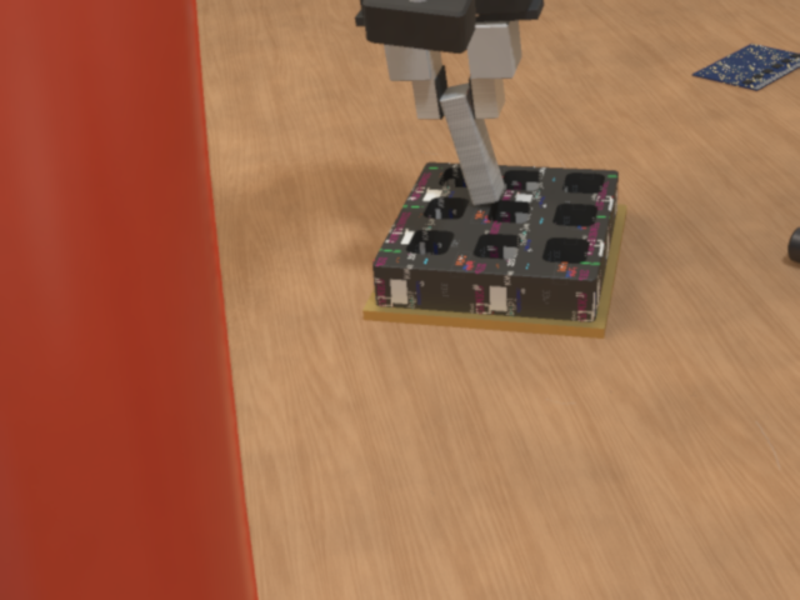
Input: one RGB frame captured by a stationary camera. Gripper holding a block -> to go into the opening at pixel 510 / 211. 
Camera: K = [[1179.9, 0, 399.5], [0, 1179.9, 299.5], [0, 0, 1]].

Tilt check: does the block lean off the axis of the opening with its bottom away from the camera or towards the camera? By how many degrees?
Towards, 2°
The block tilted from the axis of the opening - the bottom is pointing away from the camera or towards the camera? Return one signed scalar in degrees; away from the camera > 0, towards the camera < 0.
-2
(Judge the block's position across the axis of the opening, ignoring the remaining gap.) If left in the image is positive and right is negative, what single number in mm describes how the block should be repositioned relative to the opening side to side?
-11.5 mm
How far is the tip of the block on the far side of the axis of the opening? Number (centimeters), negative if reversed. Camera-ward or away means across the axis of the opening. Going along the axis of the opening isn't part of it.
1.38
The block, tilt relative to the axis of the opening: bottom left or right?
Right
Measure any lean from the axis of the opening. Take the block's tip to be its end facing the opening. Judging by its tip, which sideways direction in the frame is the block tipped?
Right
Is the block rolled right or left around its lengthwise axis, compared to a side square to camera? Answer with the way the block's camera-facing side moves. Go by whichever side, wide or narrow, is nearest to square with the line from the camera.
Left
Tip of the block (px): [489, 196]
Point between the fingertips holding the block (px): [461, 111]
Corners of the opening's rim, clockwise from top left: [494, 199], [534, 201], [526, 223], [485, 221]
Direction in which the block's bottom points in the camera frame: [0.31, 0.84, 0.44]
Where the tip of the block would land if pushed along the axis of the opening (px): [489, 201]
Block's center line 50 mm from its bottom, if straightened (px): [486, 113]
